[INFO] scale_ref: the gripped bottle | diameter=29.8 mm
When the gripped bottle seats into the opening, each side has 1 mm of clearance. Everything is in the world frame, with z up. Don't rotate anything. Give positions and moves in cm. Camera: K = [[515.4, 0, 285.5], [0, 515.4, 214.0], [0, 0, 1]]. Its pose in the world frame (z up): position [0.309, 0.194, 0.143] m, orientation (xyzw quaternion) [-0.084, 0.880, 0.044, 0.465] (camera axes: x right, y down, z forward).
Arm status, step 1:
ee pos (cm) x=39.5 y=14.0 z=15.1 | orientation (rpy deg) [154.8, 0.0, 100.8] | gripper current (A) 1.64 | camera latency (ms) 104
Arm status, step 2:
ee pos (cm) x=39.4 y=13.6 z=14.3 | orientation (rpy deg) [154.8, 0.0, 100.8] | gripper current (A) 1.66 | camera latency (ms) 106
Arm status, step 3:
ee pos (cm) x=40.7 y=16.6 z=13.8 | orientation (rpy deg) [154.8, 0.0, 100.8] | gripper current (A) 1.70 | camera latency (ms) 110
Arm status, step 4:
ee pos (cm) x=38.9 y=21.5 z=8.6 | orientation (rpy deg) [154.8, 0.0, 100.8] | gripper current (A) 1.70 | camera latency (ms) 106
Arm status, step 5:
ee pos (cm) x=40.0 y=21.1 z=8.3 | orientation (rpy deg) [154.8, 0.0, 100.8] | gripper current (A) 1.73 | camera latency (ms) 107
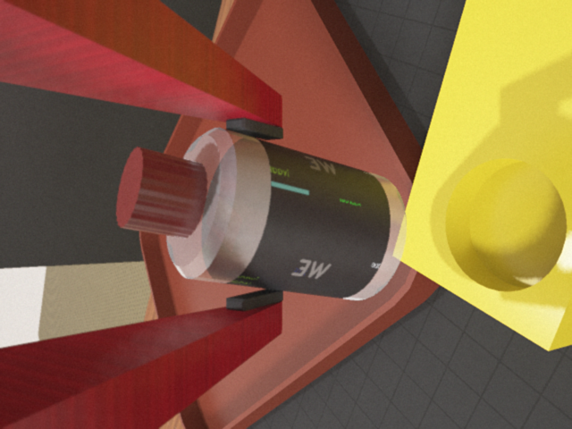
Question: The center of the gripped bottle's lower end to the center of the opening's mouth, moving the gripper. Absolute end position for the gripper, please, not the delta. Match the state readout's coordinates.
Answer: x=38.4 y=20.5 z=5.6
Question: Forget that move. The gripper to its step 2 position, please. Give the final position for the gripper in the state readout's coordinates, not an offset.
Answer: x=39.4 y=13.6 z=14.3
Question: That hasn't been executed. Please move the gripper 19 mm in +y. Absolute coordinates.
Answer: x=40.0 y=23.0 z=8.3
